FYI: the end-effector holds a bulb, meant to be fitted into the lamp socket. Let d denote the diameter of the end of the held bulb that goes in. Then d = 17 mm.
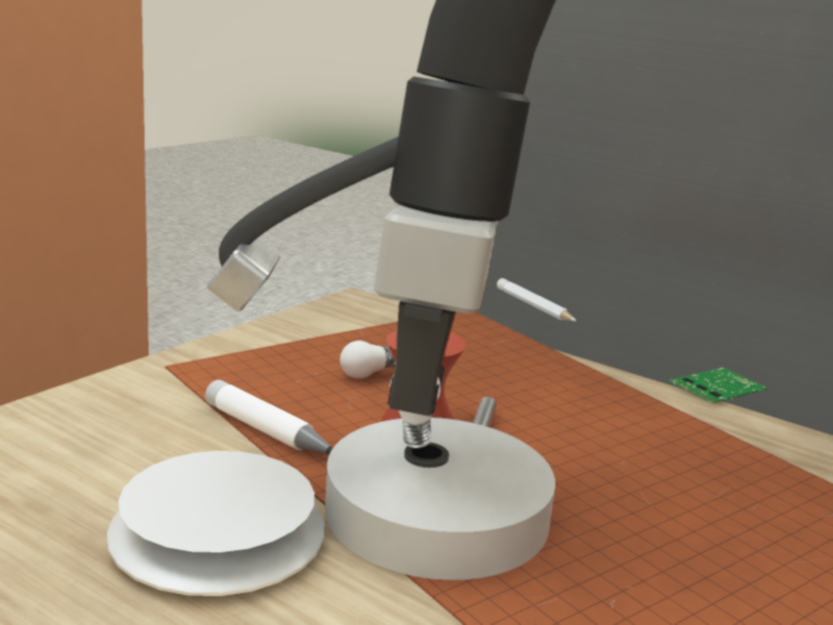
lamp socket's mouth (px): (426, 451)
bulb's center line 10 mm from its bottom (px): (416, 425)
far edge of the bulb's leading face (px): (417, 432)
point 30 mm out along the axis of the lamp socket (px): (431, 405)
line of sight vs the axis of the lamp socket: 62 deg
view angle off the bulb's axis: 56 deg
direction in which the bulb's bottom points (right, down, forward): [0.03, 0.89, 0.45]
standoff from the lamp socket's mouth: 6.3 mm
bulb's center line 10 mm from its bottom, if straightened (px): (418, 424)
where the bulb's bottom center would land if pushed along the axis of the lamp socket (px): (416, 449)
